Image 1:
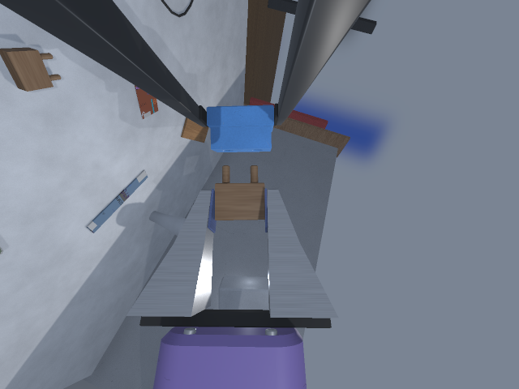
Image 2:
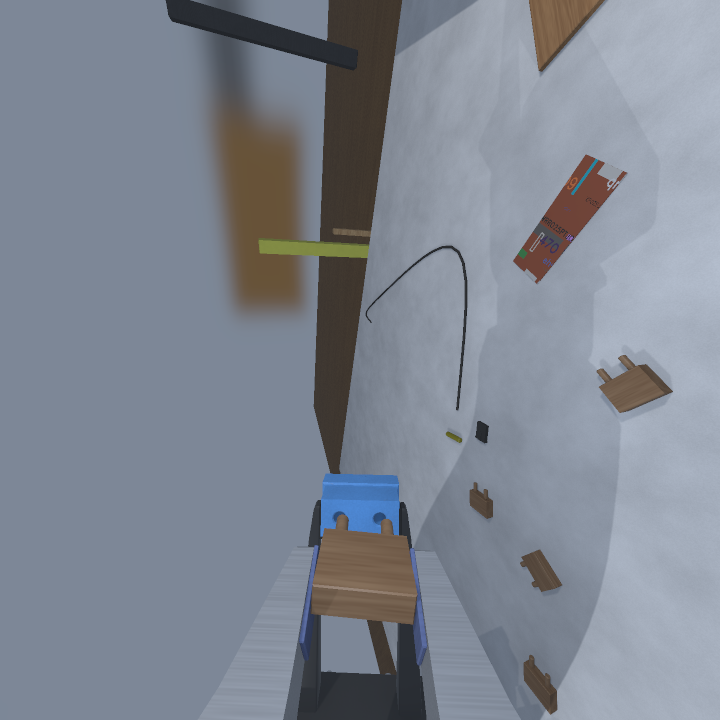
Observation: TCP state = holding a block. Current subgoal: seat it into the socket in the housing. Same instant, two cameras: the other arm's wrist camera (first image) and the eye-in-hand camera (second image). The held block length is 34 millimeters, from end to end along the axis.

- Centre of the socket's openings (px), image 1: [242, 150]
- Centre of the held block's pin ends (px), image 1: [240, 165]
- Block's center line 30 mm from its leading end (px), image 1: [240, 212]
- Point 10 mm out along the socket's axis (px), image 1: [242, 166]
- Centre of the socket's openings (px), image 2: [359, 519]
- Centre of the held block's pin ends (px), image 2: [364, 521]
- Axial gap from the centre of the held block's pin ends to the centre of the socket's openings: 9.2 mm
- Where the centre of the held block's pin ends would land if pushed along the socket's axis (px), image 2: [364, 508]
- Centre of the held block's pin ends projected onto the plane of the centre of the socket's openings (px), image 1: [239, 151]
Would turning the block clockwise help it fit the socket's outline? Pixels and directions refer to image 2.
No.
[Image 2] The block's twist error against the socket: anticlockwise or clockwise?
The twist error is clockwise.
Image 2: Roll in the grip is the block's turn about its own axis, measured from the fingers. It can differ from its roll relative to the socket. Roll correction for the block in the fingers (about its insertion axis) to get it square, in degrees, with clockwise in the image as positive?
-4.2°
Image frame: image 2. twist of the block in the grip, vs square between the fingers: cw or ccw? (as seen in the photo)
cw
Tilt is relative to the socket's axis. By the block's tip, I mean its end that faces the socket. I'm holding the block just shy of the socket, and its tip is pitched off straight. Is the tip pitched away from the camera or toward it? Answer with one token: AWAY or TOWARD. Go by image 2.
TOWARD
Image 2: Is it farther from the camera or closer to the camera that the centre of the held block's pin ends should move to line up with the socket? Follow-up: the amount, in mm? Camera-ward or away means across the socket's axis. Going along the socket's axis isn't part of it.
Farther, 4.7 mm
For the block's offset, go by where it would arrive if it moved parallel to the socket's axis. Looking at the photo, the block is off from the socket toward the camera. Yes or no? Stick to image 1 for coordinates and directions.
No
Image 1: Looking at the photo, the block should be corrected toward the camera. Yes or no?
Yes
